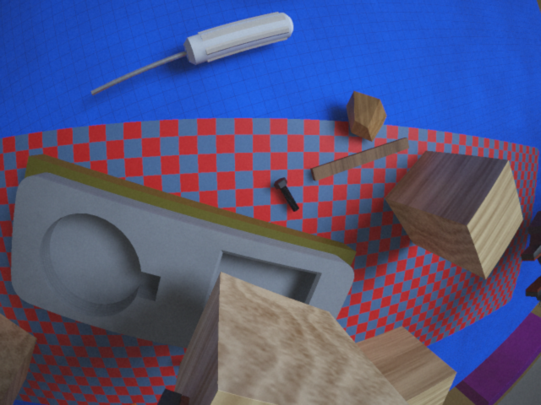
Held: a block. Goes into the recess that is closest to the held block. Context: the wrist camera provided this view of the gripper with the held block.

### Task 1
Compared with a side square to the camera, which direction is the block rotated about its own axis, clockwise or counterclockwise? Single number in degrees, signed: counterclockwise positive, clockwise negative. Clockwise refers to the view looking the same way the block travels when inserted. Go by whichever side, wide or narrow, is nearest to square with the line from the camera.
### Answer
-33
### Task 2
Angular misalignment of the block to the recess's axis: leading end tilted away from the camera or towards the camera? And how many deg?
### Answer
away, 10 deg
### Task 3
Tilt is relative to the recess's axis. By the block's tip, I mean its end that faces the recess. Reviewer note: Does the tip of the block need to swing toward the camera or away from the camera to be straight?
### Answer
The tip needs to swing 10° toward the camera.
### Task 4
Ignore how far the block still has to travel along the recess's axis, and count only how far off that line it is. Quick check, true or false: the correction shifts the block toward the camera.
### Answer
False
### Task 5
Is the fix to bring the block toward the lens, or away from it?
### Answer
Away from the lens, 3.1 mm.
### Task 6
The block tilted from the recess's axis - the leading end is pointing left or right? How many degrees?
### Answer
right, 4 deg
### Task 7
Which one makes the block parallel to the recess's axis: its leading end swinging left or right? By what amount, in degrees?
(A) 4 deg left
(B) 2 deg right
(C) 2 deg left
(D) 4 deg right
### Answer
A
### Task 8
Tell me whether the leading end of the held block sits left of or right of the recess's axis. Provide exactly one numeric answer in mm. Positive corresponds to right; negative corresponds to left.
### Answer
-8.8
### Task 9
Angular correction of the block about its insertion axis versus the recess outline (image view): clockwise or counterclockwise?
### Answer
counterclockwise
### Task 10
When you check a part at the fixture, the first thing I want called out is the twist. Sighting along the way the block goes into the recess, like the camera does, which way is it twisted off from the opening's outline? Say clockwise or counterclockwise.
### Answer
clockwise
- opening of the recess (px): x=257, y=309
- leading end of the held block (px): x=253, y=342
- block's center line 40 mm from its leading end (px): x=263, y=393
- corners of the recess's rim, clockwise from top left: x=223, y=254, x=318, y=275, x=284, y=351, x=196, y=340
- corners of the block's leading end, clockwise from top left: x=220, y=271, x=328, y=311, x=280, y=396, x=179, y=366
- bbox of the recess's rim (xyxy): [196, 254, 318, 351]
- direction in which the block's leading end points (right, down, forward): [-0.15, -0.06, 0.99]
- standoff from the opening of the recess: 30.4 mm
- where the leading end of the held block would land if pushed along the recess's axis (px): x=241, y=311
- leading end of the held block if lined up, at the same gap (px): x=271, y=340
